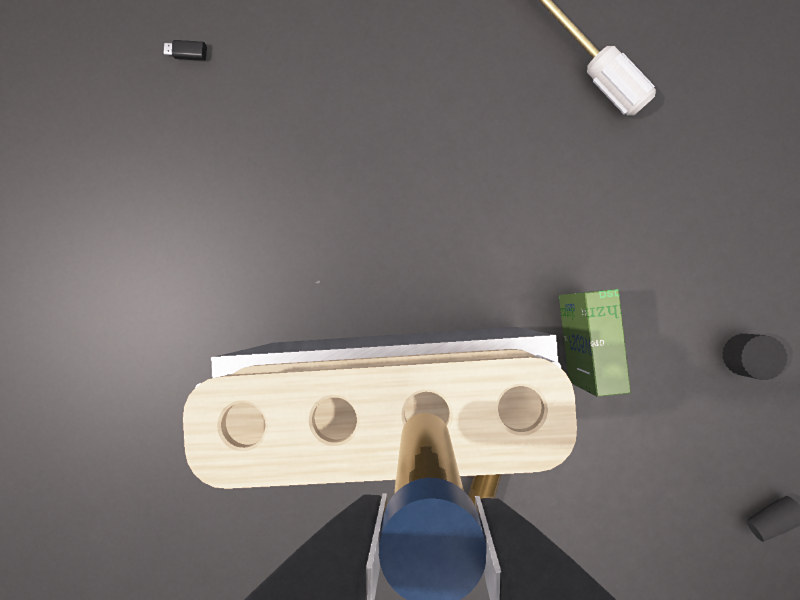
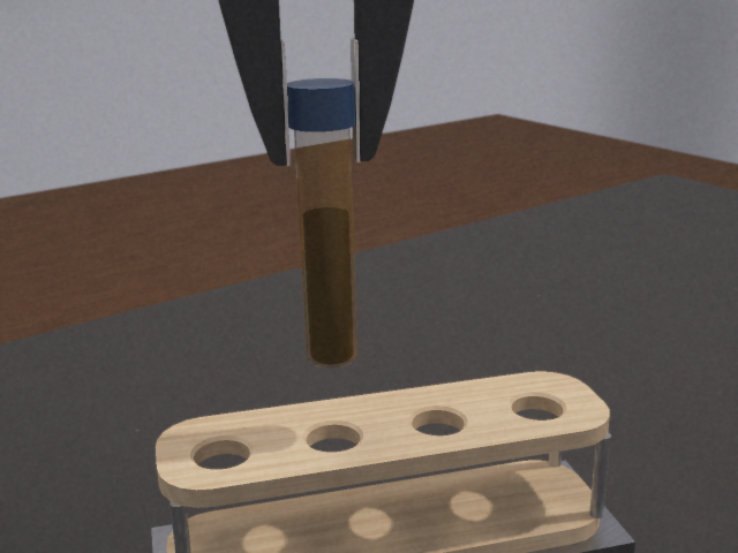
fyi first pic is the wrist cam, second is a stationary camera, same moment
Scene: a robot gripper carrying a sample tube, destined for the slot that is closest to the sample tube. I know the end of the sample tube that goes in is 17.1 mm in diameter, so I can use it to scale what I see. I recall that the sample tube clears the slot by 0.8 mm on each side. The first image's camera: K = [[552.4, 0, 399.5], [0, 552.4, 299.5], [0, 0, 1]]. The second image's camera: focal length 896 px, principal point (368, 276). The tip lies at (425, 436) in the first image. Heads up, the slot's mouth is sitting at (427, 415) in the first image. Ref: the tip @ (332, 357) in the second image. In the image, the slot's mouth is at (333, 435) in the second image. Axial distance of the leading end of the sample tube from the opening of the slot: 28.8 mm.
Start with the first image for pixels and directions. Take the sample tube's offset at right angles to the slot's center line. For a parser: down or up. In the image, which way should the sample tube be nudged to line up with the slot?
up
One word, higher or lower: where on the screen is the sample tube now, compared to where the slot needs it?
lower
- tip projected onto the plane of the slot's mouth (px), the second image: (334, 432)
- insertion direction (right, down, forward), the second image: [0.01, 0.93, 0.36]
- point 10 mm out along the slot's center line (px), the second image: (332, 410)
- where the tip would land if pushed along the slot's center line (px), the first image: (425, 419)
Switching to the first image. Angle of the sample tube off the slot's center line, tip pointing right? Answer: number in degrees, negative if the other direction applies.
-1
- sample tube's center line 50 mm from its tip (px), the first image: (428, 482)
